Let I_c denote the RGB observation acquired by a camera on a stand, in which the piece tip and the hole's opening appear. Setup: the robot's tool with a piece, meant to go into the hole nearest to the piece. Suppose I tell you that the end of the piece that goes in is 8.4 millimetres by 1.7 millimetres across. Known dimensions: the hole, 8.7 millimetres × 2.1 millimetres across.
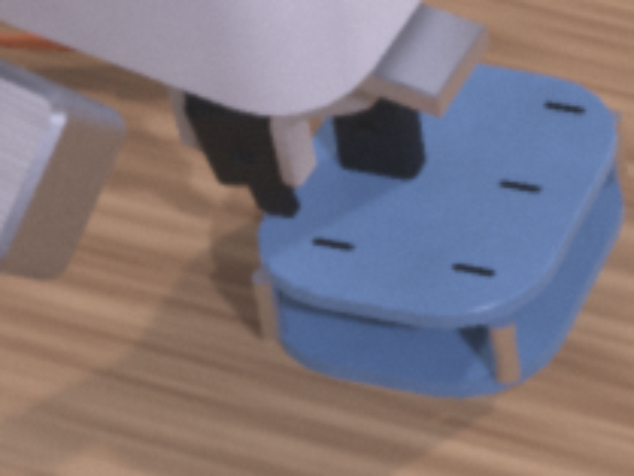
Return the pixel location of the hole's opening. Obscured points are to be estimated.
[333, 244]

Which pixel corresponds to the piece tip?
[283, 215]

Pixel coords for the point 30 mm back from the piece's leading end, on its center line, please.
[247, 137]

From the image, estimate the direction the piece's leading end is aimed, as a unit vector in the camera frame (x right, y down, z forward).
[0.04, 0.51, 0.86]

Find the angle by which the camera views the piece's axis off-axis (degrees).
31°

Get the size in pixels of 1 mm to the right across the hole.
5.4

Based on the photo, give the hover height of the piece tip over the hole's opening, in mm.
9 mm

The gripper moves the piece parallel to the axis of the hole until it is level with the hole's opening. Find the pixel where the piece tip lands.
[289, 251]

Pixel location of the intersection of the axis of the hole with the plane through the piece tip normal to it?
[326, 208]

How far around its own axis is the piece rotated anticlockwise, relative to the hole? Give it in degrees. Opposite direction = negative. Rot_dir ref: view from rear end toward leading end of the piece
10

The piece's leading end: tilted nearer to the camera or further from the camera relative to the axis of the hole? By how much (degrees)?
further, 19°

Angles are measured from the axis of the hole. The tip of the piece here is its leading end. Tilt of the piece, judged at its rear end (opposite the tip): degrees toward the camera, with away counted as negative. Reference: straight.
19°

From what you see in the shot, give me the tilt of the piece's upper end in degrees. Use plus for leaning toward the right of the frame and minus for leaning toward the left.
-7°

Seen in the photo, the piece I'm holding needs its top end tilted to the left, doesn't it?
No

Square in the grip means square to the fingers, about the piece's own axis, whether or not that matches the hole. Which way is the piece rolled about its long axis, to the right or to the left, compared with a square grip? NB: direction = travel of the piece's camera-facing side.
right

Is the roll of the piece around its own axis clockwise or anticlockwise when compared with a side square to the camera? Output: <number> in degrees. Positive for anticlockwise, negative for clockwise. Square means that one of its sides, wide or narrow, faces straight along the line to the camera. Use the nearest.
-32
